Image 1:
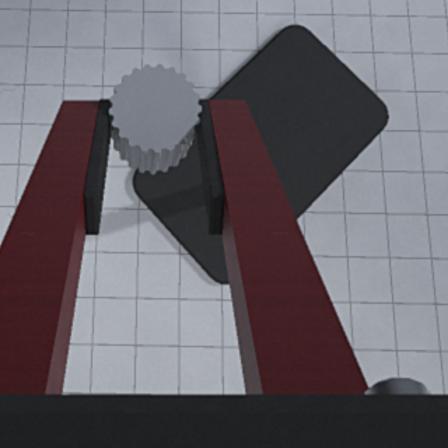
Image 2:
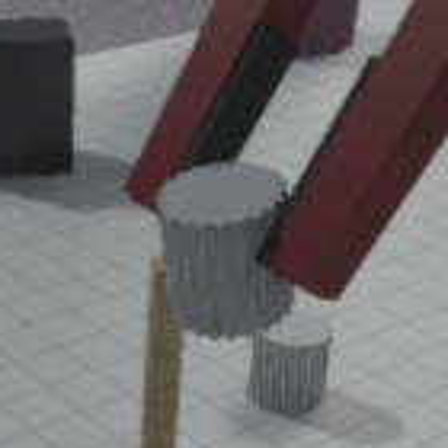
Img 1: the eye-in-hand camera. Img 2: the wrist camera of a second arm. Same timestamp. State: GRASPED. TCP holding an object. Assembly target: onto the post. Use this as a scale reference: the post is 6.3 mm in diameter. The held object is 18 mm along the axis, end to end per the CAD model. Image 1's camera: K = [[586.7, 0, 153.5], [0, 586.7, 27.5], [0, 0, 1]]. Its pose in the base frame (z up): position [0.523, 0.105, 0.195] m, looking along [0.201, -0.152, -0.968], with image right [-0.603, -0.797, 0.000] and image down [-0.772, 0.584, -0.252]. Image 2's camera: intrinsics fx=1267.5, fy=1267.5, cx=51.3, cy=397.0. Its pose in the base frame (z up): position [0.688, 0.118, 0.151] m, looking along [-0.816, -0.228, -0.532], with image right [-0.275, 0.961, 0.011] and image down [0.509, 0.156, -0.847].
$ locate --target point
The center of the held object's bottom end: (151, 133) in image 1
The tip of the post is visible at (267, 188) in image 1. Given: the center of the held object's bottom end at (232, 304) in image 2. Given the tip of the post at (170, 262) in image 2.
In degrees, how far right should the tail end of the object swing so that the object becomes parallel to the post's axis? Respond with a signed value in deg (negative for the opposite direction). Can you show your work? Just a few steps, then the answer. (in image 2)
Leading end at (232, 304)
10 mm back along its center line: (226, 242)
If it were straight, that would be at (239, 239)
The difference has a component of 12.8 px left
At about 7.48 px/mm, that's 12.8 / 7.48 = 1.7 mm
Its tail end leans asin(1.7 / 10) = 10° that way, so its leading end points right
=> +10
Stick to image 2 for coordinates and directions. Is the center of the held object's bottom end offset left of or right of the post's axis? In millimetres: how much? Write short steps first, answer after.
Leading end at (232, 304), post at (170, 262)
Gap along the axis ≈ 6.7 mm
Pushed straight on, it lands at (228, 346)
Its miss has a component of 64.8 px right
Scale that way ≈ 6.66 px/mm
Offset = 64.8 / 6.66 = 9.7 mm
=> right, 9.7 mm
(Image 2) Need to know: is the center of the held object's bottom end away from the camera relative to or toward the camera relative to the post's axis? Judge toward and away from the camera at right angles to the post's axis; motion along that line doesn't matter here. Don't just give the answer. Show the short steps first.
Leading end at (232, 304), post at (170, 262)
Gap along the axis ≈ 6.7 mm
Pushed straight on, it lands at (228, 346)
Its miss has a component of 79.7 px toward the camera
Scale that way ≈ 3.07 px/mm
Offset = 79.7 / 3.07 = 26.0 mm
=> toward
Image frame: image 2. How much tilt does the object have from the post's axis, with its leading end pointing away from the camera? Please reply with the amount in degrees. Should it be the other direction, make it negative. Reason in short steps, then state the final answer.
Leading end at (232, 304)
10 mm back along its center line: (226, 242)
If it were straight, that would be at (239, 239)
The difference has a component of 3.3 px toward the camera
At about 3.13 px/mm, that's 3.3 / 3.13 = 1.1 mm
Its tail end leans asin(1.1 / 10) = 6° that way, so its leading end points away from the camera
=> +6
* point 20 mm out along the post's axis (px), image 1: (287, 189)
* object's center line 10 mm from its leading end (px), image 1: (153, 119)
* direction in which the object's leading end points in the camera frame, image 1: [-0.04, 0.44, 0.90]
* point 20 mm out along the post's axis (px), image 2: (178, 142)
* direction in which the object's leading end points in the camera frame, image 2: [0.17, 0.79, 0.59]
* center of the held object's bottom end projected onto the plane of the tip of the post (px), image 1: (151, 135)
